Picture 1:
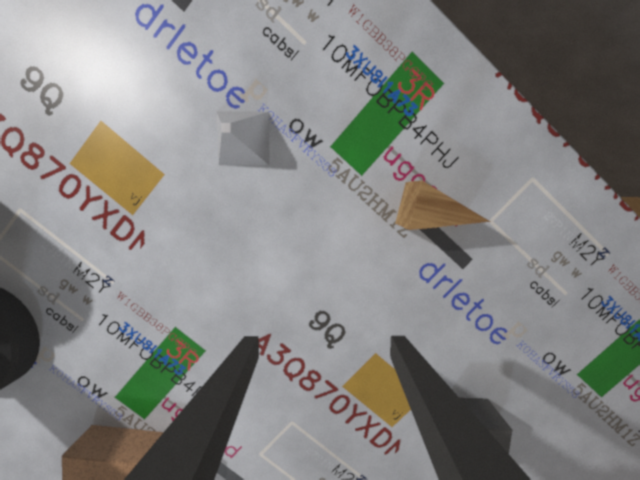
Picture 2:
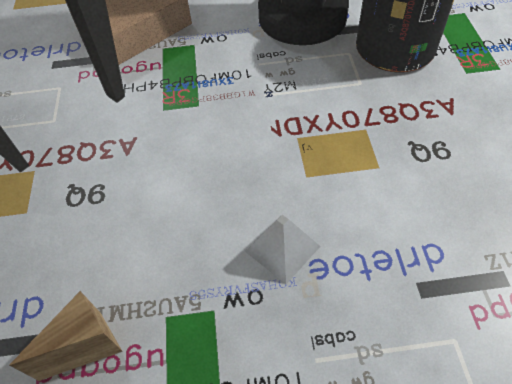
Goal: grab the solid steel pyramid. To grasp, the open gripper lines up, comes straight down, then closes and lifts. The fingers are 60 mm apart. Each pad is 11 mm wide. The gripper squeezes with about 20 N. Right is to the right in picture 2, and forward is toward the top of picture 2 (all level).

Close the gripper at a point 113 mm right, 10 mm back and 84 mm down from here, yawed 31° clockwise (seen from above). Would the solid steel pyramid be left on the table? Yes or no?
Yes
